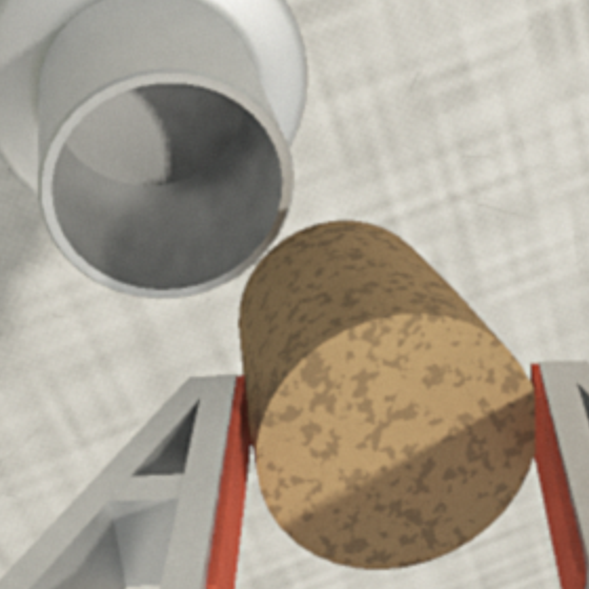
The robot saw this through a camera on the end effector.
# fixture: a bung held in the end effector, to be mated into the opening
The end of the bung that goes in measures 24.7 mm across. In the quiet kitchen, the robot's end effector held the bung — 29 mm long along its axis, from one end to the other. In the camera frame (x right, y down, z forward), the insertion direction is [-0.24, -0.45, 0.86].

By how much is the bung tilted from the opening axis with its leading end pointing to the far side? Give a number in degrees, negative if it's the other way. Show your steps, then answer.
If it were straight, the bung would be seen about 33° from end-on
It's seen about 27° from end-on
Its back end leans 33 - 27 = 6° to the near side, so its leading end points to the far side
Final answer: 6
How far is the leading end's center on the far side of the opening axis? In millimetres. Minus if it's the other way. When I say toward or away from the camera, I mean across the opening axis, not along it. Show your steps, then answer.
Leading end at x=337, y=314, opening at x=169, y=190
Gap along the axis ≈ 10.5 mm
Pushed straight in, it lands at x=319, y=269
Its miss has a component of 120.5 px to the far side
Scale that way ≈ 7.65 px/mm
Offset = 120.5 / 7.65 = 15.8 mm
Final answer: 15.8
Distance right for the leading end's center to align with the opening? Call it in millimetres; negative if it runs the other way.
-13.6
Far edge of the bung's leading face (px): x=362, y=396
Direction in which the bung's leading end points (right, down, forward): [-0.23, -0.35, 0.91]
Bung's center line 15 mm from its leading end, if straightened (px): x=369, y=389
